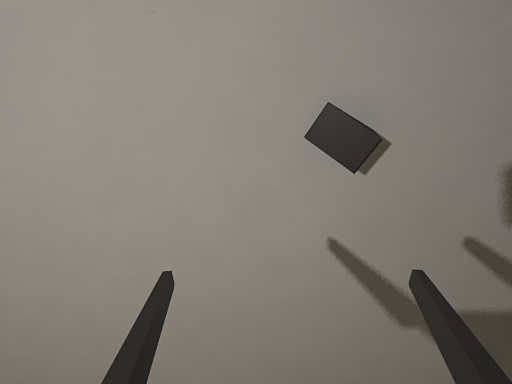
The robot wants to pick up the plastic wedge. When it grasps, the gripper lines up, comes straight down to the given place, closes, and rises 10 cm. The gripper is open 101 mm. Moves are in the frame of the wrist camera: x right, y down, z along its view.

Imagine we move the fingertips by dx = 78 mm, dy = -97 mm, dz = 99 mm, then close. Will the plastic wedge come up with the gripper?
No

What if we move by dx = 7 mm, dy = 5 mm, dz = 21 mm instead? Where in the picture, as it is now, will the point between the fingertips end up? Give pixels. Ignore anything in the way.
[299, 274]

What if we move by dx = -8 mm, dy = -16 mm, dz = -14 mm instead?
[272, 244]

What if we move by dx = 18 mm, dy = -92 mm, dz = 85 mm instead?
[302, 112]

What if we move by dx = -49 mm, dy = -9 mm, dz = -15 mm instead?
[166, 264]
